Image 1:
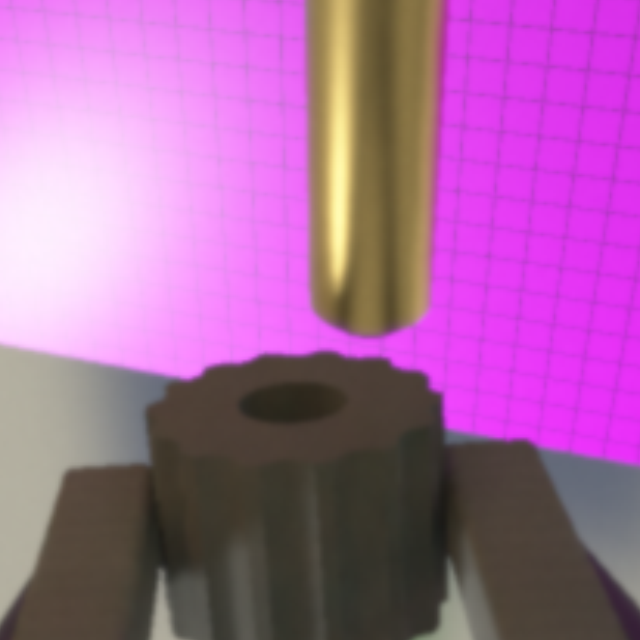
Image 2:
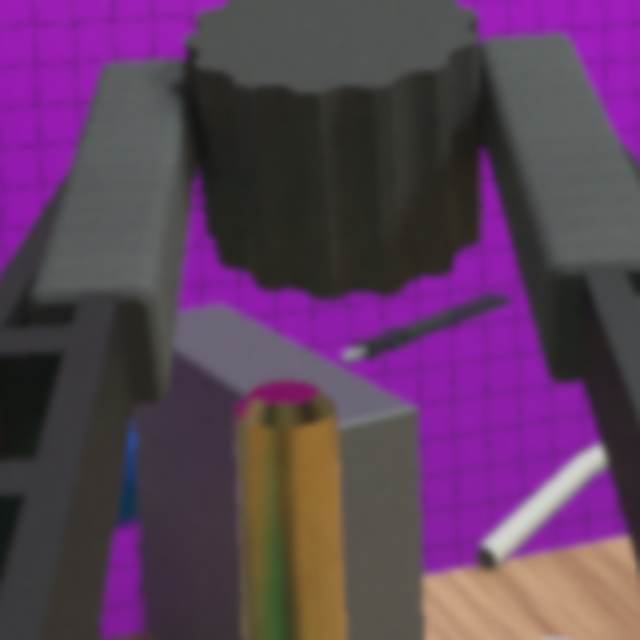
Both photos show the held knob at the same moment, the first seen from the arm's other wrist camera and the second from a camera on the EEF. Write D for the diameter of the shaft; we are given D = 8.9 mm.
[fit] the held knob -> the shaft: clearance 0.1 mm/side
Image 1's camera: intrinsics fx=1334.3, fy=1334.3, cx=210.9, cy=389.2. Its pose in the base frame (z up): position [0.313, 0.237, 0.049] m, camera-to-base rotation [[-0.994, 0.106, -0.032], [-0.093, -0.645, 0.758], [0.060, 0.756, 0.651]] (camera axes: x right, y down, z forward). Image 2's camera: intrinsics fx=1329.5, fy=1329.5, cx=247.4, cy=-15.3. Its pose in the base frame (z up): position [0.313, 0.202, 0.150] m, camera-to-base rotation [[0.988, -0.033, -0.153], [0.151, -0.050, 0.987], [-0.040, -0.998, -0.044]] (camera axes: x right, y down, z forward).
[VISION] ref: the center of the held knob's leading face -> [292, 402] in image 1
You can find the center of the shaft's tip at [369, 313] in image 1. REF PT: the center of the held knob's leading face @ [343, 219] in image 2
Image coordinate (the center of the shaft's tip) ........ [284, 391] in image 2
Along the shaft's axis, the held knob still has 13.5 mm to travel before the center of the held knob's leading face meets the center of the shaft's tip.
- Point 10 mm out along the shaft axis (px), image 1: [367, 414]
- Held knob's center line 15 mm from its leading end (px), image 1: [303, 560]
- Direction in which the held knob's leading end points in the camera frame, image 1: [-0.09, -0.93, -0.37]
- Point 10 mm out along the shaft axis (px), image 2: [280, 276]
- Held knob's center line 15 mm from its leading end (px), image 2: [333, 68]
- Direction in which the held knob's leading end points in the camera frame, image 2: [0.09, 0.93, 0.37]
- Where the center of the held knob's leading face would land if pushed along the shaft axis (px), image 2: [349, 367]
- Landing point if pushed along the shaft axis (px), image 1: [289, 270]
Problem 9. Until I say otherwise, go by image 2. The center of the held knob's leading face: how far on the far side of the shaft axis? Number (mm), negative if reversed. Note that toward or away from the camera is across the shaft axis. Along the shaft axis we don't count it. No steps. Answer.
5.7
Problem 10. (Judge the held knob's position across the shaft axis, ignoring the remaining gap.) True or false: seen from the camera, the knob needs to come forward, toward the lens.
True
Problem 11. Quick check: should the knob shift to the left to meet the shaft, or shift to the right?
It should shift to the left.
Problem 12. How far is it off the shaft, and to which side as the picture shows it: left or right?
5.7 mm to the right
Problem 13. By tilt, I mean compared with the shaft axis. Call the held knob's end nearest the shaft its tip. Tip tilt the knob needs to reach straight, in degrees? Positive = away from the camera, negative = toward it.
-19.1°
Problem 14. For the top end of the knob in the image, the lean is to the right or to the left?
left
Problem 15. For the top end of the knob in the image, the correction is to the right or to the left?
right
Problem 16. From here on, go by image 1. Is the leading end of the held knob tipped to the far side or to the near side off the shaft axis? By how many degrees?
Far side, 19.0 degrees
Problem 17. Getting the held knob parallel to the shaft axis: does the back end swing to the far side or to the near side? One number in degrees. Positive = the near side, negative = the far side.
-19.0
